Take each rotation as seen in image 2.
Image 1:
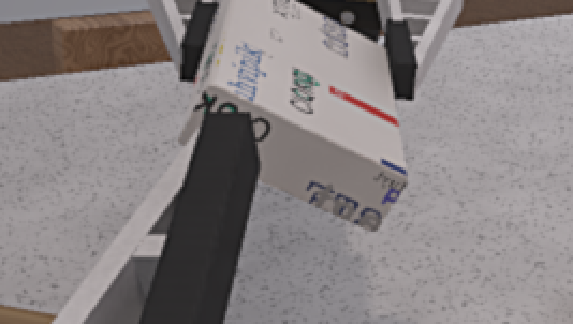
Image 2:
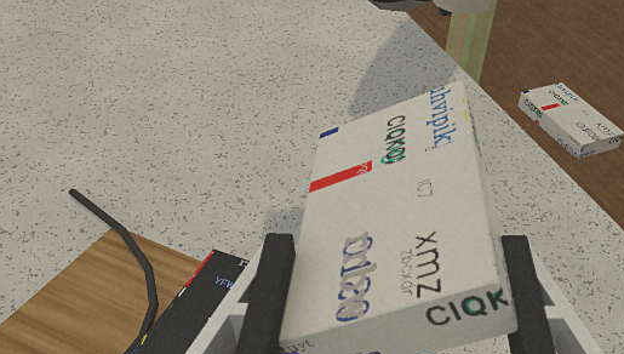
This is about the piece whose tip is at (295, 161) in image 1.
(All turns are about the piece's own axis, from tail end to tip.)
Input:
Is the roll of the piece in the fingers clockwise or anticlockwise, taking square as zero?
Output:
Anticlockwise
